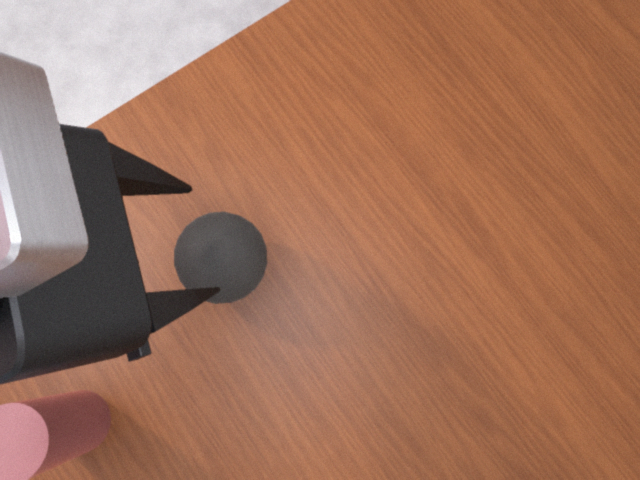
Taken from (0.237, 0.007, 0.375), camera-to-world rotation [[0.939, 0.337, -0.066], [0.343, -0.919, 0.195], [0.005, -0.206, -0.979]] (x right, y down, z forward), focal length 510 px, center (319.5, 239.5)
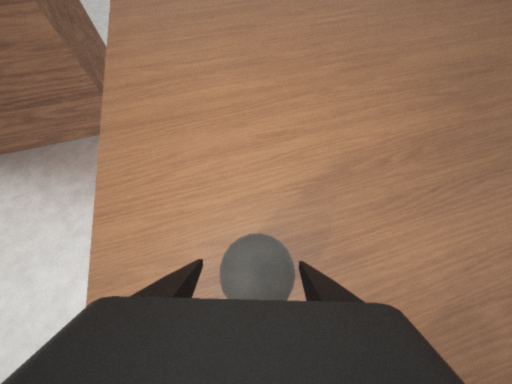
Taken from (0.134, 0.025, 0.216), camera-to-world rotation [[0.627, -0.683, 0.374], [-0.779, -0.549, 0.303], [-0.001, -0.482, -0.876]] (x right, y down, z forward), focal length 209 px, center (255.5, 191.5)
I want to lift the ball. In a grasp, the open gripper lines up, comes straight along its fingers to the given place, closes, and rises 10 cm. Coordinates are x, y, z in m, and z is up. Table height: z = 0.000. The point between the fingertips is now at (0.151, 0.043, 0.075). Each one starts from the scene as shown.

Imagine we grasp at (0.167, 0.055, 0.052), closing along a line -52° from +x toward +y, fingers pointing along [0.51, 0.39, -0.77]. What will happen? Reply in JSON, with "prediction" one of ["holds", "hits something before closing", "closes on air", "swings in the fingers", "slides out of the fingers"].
{"prediction": "slides out of the fingers"}

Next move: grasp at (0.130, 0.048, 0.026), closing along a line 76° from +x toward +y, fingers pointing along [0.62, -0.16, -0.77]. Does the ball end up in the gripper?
No

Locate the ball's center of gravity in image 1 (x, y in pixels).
(221, 257)

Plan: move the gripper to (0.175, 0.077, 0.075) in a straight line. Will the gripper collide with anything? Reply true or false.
false

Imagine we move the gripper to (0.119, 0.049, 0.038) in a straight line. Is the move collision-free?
No.

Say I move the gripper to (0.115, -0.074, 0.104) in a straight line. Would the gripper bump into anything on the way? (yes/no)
no
